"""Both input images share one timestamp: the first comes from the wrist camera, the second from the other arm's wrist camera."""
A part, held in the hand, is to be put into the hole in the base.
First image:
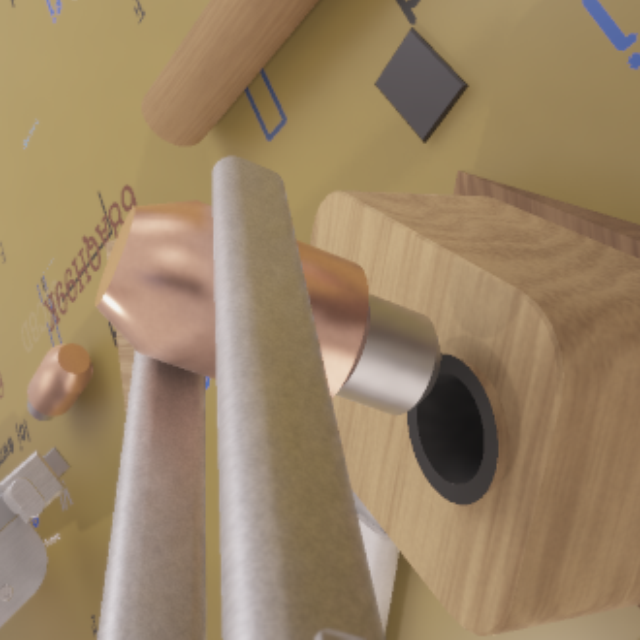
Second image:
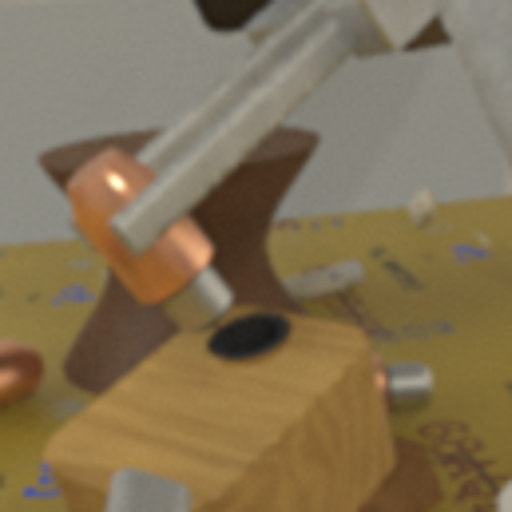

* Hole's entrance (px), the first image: (448, 427)
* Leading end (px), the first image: (419, 368)
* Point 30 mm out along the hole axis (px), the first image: (247, 445)
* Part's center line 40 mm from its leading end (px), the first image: (146, 267)
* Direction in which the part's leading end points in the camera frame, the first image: [0.91, 0.37, 0.19]
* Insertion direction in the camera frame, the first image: [0.94, 0.04, 0.35]
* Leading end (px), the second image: (211, 317)
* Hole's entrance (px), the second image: (249, 335)
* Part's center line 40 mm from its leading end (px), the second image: (103, 183)
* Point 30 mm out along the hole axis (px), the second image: (215, 218)
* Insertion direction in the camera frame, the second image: [0.22, 0.91, 0.35]
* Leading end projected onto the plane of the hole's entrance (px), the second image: (216, 335)
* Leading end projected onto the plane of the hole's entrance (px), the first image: (449, 366)
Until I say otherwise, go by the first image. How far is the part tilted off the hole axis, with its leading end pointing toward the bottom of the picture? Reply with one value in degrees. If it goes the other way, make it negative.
21
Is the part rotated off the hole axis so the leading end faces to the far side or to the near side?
Near side
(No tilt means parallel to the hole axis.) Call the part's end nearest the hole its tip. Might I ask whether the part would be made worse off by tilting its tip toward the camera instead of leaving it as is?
Yes
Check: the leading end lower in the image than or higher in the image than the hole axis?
Higher
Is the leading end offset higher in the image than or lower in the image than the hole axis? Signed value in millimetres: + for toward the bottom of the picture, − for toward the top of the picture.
-7.9
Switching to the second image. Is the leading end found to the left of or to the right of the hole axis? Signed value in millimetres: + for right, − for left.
-7.0
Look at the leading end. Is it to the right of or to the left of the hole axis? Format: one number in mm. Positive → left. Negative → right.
7.0
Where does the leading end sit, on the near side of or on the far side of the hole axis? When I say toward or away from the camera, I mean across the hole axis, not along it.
Far side
